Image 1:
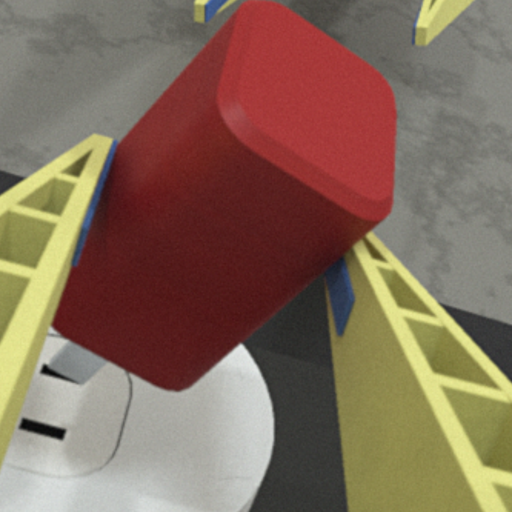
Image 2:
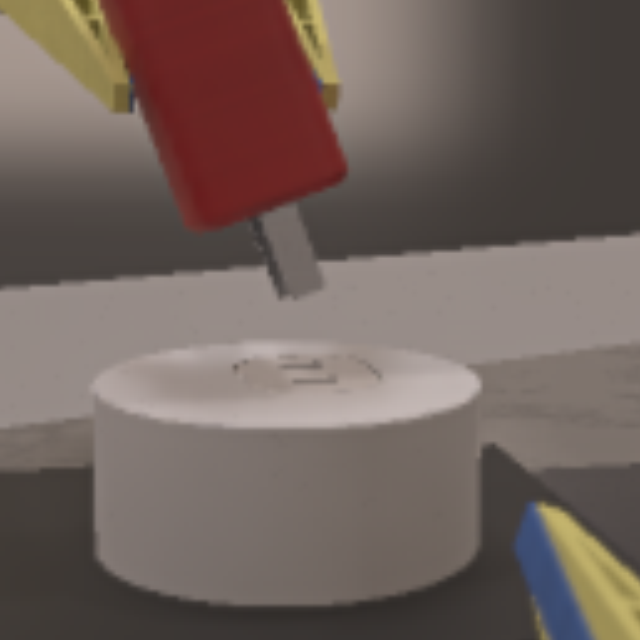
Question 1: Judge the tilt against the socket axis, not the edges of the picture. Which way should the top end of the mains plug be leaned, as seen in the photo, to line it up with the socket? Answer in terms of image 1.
Left
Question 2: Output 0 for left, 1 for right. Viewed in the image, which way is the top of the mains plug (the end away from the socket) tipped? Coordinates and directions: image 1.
1
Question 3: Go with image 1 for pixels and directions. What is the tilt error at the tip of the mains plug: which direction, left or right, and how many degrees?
Left, 19.2°
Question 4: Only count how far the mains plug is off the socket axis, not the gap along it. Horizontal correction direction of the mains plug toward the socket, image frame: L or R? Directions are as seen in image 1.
L
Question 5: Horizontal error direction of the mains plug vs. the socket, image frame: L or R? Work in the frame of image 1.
R
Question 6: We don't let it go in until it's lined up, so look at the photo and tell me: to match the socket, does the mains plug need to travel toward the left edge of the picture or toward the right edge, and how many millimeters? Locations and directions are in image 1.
Toward the left edge, 0.9 mm
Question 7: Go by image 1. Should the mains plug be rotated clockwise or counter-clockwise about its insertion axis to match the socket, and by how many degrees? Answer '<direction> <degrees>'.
clockwise 2.1
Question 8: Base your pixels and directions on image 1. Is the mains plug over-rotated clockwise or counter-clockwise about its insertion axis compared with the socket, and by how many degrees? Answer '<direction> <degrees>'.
counter-clockwise 2.1
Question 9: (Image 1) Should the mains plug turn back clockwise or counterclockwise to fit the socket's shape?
clockwise
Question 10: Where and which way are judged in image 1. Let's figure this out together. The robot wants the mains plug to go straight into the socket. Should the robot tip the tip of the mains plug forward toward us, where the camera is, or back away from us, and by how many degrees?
Forward toward us, 9.7 degrees.
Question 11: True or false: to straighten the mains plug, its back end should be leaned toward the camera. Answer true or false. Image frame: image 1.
false
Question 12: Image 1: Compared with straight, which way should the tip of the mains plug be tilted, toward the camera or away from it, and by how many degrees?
Toward the camera, 9.7°
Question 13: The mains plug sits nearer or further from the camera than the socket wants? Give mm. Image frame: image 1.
Nearer, 0.7 mm.
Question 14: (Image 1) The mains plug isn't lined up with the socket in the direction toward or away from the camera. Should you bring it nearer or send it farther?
Farther
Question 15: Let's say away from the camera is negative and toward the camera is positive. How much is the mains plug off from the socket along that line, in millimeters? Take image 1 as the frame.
+0.7 mm
